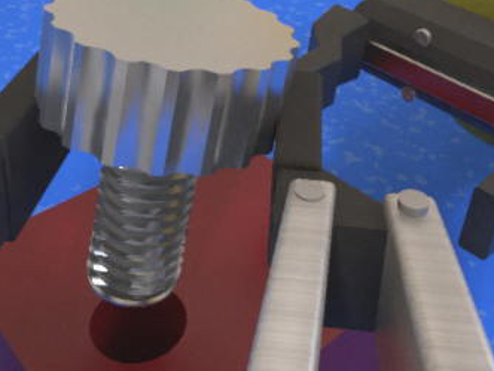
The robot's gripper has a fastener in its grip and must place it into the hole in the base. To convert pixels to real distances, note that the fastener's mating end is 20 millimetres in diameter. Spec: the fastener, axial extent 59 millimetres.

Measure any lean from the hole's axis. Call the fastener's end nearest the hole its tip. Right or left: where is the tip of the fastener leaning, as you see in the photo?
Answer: left
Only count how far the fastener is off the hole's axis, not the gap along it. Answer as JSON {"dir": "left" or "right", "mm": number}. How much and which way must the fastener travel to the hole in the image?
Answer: {"dir": "right", "mm": 1.0}
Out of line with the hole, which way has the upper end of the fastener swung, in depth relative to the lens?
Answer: Away from the lens
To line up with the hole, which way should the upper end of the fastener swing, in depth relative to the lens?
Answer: Toward the lens
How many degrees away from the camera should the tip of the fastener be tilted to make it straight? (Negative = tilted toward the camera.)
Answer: 4°
